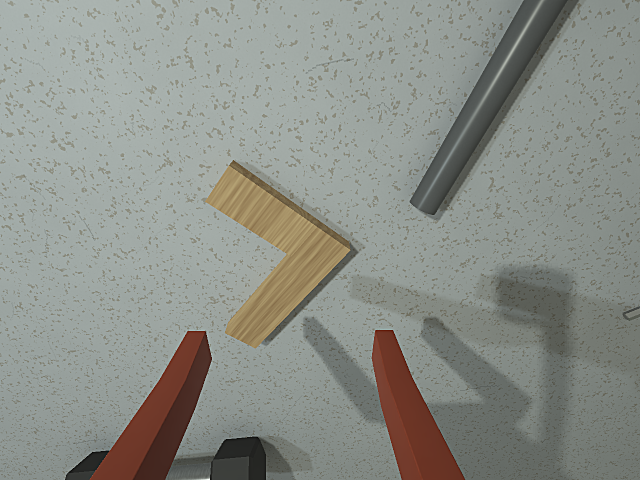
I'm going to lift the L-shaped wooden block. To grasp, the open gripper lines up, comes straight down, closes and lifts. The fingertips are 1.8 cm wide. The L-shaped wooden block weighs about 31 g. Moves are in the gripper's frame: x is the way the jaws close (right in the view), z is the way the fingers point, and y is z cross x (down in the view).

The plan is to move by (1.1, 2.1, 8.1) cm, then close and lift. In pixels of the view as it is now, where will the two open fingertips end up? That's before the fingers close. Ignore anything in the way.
(262, 277) and (367, 277)

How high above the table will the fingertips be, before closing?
0.0 cm

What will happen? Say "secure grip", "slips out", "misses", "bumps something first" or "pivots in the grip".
bumps something first
